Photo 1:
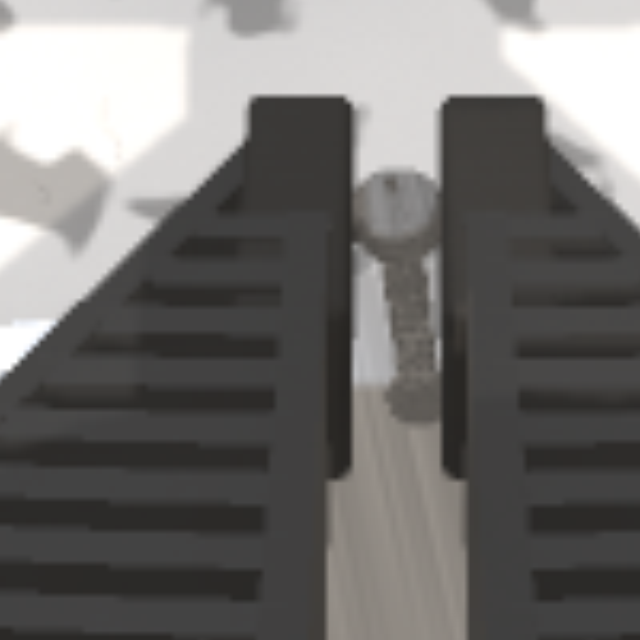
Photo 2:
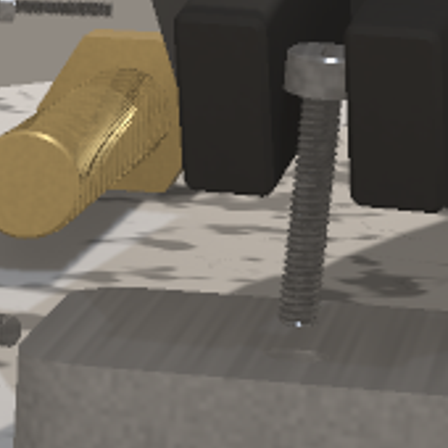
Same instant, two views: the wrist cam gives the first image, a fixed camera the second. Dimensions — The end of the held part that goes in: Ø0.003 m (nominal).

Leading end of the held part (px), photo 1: (417, 371)
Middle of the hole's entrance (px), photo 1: (419, 396)
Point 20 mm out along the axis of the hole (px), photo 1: (422, 257)
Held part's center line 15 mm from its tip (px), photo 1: (401, 249)
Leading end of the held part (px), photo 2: (297, 321)
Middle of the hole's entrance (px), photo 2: (295, 355)
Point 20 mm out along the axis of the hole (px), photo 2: (312, 85)
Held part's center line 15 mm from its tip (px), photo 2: (320, 123)
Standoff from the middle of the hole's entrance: 2.7 mm
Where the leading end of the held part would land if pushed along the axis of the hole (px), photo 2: (295, 357)
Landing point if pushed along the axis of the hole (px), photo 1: (417, 387)
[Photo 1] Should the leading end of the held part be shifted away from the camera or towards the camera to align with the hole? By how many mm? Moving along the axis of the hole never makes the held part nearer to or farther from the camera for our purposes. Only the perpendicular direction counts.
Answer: 0.7 mm towards
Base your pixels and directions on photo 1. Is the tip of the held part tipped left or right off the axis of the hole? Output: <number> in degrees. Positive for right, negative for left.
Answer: 4
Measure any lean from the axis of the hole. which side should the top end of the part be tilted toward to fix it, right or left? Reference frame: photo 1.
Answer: right
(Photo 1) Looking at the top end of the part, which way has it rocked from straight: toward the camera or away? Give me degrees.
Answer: Away from the camera, 5°
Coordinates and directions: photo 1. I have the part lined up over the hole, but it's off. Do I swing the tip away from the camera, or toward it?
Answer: Away from the camera.
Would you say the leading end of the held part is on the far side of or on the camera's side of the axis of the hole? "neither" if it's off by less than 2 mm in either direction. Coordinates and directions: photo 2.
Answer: neither
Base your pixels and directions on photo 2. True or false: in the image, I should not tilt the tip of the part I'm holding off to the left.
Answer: True
